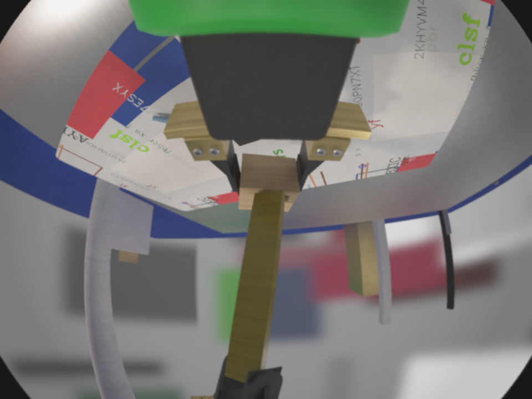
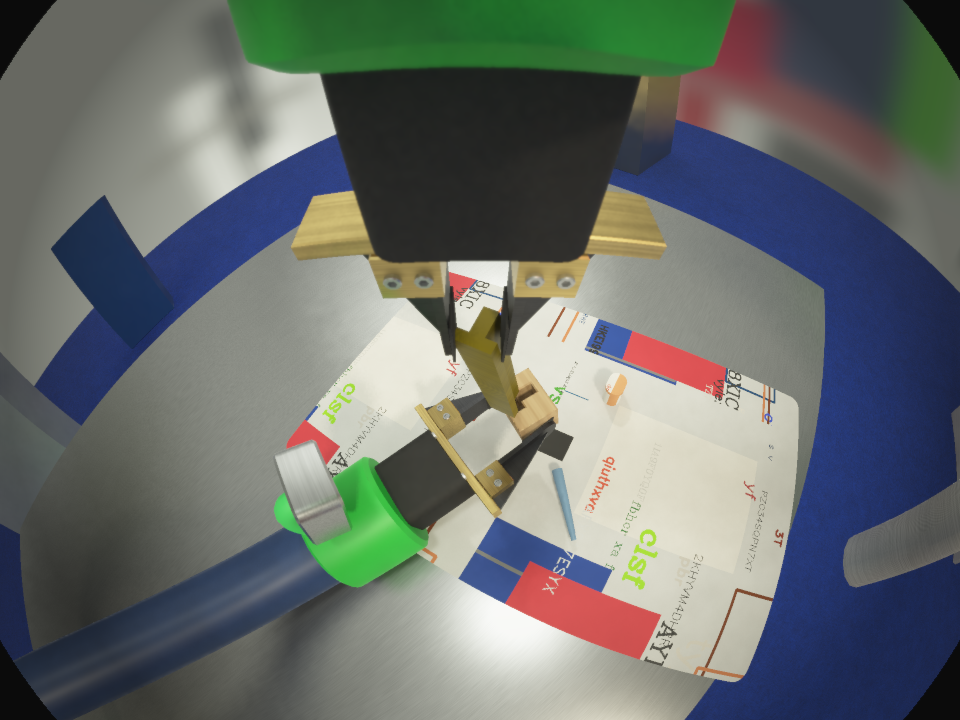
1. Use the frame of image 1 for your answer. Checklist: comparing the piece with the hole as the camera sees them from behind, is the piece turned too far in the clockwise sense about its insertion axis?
No
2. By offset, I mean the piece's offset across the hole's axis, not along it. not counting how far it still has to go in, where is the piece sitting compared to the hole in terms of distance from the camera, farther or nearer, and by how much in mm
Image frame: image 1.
nearer, 10.0 mm
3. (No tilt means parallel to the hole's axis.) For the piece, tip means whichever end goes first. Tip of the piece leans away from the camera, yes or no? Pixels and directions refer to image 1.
Yes
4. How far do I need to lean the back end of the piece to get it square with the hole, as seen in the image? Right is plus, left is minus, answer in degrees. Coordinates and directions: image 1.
8°
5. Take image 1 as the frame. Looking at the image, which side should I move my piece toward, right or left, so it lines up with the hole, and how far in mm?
Left, 1.2 mm
